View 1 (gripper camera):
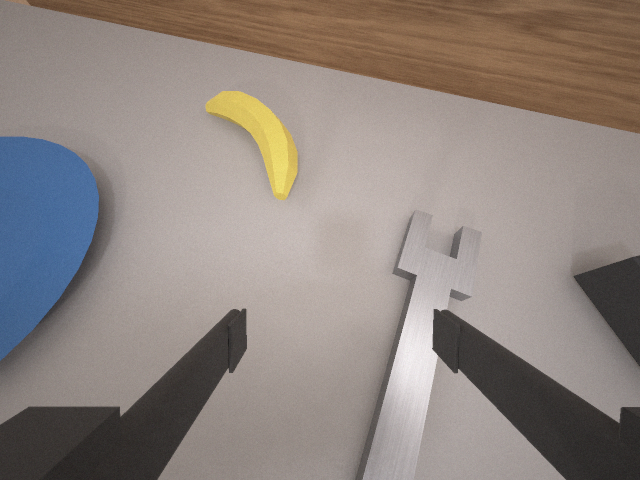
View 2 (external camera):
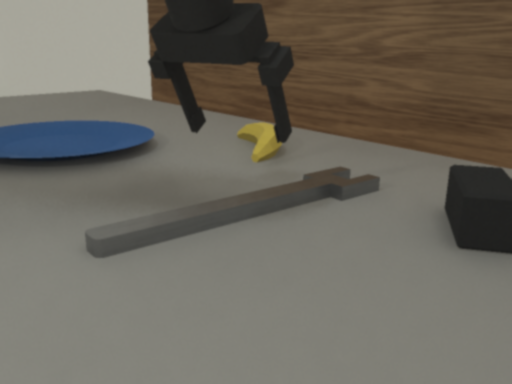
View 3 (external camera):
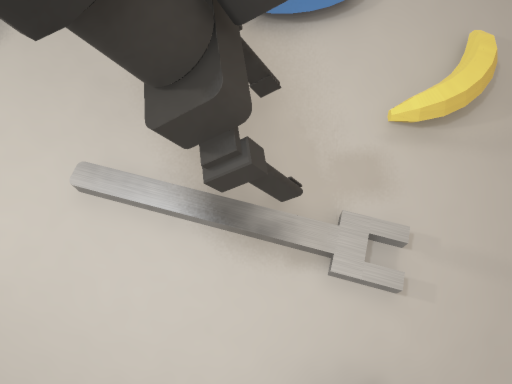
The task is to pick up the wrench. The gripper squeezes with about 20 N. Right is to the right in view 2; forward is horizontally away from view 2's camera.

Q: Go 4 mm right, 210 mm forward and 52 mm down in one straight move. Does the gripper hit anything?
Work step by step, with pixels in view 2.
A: Path of the gripper's tip: [240, 131] to [247, 140]
Height above the table: 62 mm to 11 mm
After 177 mm, a finger hits the banana at [273, 147].
Answer: Yes
